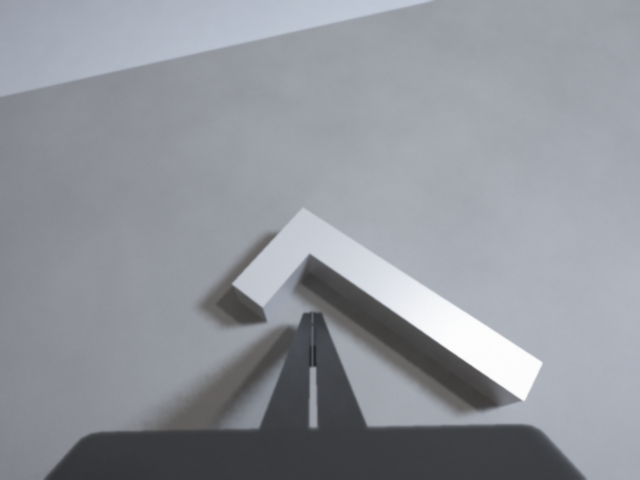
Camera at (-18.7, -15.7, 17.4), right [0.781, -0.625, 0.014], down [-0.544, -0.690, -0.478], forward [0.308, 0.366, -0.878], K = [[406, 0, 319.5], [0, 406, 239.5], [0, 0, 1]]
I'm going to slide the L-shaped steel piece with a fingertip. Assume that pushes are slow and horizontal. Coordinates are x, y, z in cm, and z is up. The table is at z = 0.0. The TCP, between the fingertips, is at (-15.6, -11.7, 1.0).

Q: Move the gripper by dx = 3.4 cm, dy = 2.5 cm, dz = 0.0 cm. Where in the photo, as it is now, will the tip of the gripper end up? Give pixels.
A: (337, 235)

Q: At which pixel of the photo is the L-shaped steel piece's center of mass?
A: (369, 296)

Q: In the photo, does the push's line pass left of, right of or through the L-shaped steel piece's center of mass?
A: Left of it

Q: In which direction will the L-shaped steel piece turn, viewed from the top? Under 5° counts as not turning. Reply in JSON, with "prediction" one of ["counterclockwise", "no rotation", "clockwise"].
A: {"prediction": "clockwise"}

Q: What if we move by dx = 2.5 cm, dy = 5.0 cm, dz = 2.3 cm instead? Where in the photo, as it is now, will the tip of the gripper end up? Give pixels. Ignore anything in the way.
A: (286, 179)

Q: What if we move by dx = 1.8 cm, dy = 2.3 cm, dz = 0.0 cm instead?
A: (312, 256)

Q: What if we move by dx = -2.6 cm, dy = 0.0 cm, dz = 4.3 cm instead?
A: (245, 328)

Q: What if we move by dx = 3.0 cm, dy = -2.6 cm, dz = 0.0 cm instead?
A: (407, 324)
